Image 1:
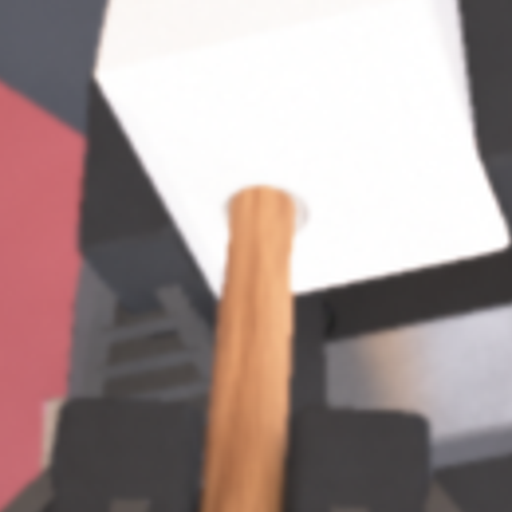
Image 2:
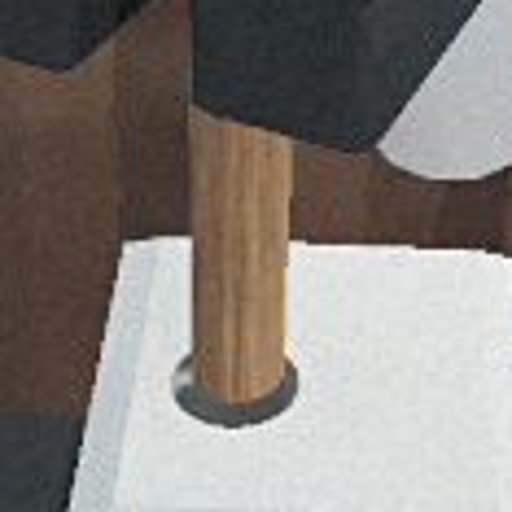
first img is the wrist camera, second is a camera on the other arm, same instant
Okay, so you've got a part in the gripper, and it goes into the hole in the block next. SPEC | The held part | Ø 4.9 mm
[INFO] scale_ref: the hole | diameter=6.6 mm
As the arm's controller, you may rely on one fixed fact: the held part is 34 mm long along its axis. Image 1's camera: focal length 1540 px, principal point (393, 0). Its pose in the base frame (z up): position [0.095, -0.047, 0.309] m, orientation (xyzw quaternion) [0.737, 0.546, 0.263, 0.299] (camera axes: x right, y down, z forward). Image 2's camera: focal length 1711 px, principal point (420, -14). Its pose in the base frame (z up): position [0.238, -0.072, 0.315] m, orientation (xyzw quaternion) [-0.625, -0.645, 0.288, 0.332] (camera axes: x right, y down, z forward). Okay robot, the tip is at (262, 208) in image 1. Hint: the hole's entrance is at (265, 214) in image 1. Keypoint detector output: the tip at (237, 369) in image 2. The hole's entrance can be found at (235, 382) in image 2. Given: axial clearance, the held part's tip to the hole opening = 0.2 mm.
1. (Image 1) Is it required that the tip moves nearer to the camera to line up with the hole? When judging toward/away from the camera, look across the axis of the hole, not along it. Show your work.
Image 1: tip at (262, 208), hole at (265, 214)
Image 2: tip at (237, 369), hole at (235, 382)
Let g be the gap along the axis, d the offset away from image 1's camera, and s the offset to the right in image 1
s ≈ -0.2 mm
In image 1 it looks -0.4 mm out along the axis: 0.72 g + 0.69 d = -0.4
In image 2 it looks 0.6 mm out along the axis: 0.74 g - 0.61 d - 0.29 s = 0.6
Solving: g = 0.1 mm, d = -0.7 mm
So: No

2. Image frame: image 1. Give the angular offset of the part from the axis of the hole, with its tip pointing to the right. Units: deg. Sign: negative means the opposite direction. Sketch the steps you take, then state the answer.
Tip at (262, 208)
20 mm back along its center line: (245, 444)
If it were straight, that would be at (247, 444)
The difference has a component of 2.0 px to the left
At about 16.28 px/mm, that's 2.0 / 16.28 = 0.1 mm
Its tail end leans asin(0.1 / 20) = 0° that way
So: 0

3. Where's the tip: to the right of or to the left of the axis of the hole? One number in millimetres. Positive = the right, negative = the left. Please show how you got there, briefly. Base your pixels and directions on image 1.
Tip at (262, 208), hole at (265, 214)
Gap along the axis ≈ 0.2 mm
Pushed straight in, it lands at (262, 207)
Its miss has a component of 3.1 px to the left
Scale that way ≈ 13.92 px/mm
Offset = 3.1 / 13.92 = 0.2 mm
So: -0.2

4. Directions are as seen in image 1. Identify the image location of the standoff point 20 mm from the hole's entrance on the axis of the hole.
(250, 449)

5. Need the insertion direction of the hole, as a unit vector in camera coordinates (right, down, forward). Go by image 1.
[-0.02, -0.62, 0.78]

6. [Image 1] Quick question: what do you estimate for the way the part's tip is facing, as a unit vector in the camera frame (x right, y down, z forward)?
[-0.01, -0.62, 0.78]

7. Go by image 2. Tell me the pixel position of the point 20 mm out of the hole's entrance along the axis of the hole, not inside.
(241, 50)

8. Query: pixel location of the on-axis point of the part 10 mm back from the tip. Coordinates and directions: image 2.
(239, 213)

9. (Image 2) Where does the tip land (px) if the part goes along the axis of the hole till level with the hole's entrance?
(237, 372)
